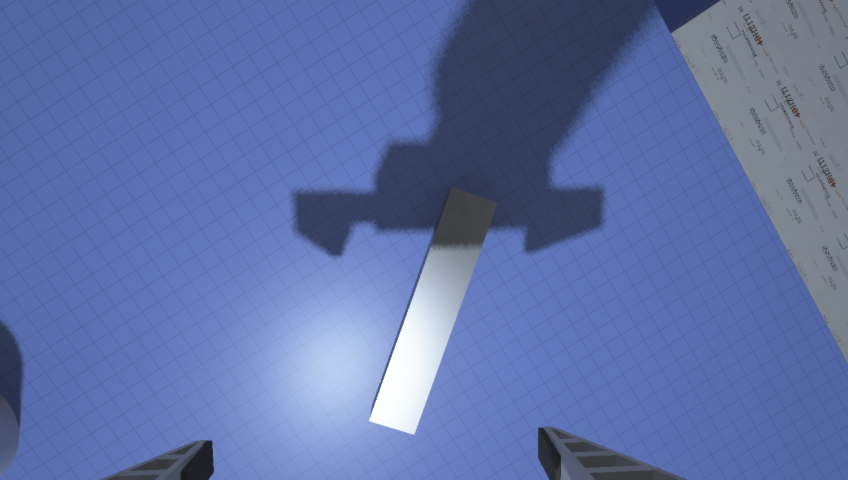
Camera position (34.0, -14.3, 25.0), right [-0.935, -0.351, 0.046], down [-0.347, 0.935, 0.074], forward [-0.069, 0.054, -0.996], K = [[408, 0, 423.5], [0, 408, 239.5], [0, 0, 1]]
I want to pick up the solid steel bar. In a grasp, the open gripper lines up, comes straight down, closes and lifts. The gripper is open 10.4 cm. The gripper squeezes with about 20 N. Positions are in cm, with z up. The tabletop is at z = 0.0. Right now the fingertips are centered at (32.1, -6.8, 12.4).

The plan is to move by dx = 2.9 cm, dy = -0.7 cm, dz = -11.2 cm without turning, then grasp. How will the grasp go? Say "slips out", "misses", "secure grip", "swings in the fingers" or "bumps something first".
bumps something first

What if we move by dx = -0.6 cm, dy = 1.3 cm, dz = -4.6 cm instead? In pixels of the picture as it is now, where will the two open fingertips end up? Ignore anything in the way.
(266, 422) and (505, 413)
